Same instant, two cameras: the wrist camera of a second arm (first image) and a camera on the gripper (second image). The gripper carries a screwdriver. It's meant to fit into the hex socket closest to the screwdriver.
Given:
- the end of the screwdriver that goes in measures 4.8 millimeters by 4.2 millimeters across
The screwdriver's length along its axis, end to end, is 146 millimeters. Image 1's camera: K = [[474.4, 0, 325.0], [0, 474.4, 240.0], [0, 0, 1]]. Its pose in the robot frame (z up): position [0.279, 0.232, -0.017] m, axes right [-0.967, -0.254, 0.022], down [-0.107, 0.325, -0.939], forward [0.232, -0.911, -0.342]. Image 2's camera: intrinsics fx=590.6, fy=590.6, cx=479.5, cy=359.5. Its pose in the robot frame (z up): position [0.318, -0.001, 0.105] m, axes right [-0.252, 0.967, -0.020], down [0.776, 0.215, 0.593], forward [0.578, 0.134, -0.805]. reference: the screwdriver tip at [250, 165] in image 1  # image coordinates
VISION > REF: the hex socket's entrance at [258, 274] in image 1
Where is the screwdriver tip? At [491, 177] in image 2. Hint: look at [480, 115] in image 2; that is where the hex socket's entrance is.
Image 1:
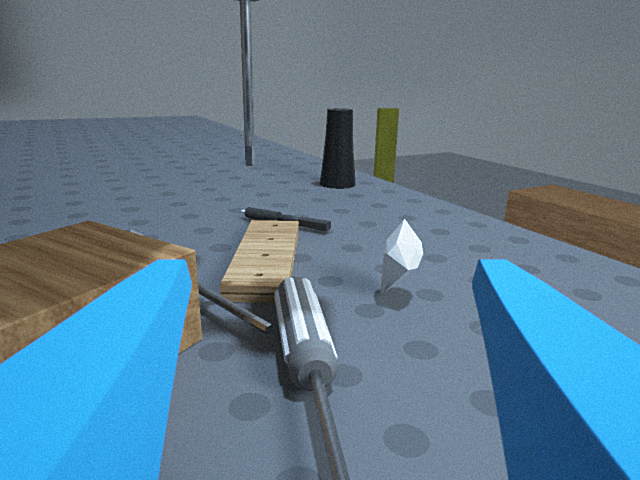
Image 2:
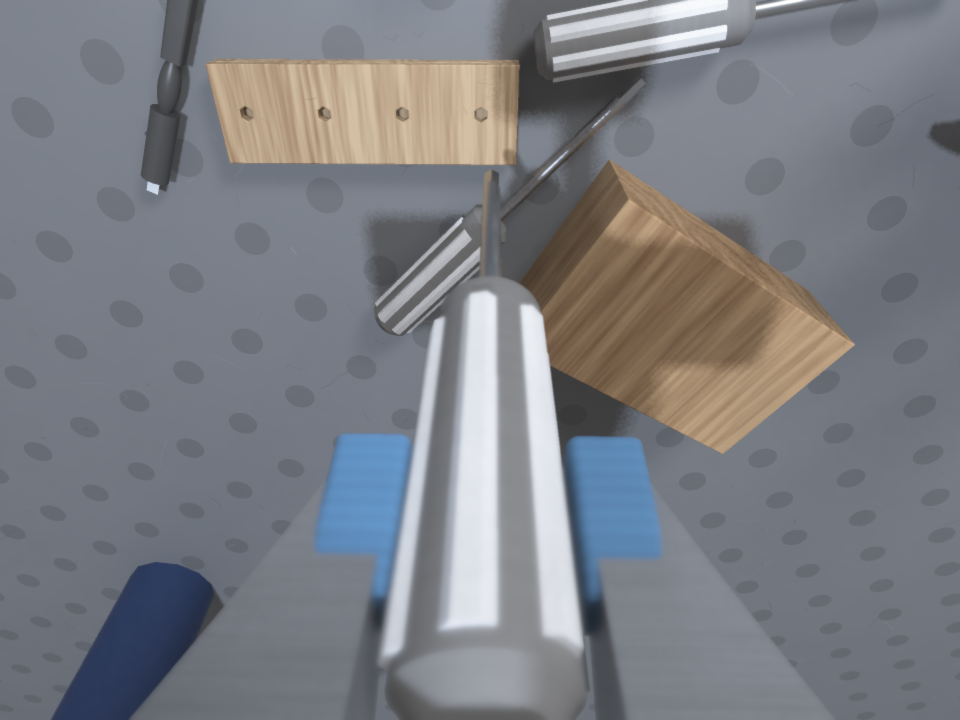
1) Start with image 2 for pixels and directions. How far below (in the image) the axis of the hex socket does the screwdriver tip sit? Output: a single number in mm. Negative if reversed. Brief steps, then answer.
Tip at [491, 177], hex socket at [480, 115]
Gap along the axis ≈ 61.3 mm
Pushed straight in, it lands at [492, 120]
Its miss has a component of 4.9 px down in the image
Scale that way ≈ 2.82 px/mm
Offset = 4.9 / 2.82 = 1.7 mm
=> 1.7
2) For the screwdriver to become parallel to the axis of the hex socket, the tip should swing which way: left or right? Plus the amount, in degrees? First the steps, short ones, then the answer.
Tip at [491, 177]
50 mm back along its center line: [490, 254]
If it were straight, that would be at [490, 254]
The difference has a component of 0.0 px right
At about 4.53 px/mm, that's 0.0 / 4.53 = 0.0 mm
Its tail end leans asin(0.0 / 50) = 0° that way
=> 0°
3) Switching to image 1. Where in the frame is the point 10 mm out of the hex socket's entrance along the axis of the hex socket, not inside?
[257, 257]
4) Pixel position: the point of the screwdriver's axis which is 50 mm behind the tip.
[246, 58]
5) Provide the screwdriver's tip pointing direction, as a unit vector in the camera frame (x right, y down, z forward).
[-0.02, 0.94, 0.34]
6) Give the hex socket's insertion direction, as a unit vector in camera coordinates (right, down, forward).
[-0.02, 0.94, 0.34]
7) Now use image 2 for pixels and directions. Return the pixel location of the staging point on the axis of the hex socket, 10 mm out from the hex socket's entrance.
[480, 122]
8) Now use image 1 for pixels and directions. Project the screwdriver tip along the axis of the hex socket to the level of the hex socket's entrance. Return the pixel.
[253, 277]
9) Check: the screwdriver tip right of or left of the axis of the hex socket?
Left
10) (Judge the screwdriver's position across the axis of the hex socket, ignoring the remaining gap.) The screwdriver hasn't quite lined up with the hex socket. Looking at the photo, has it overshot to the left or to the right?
It has overshot to the left.
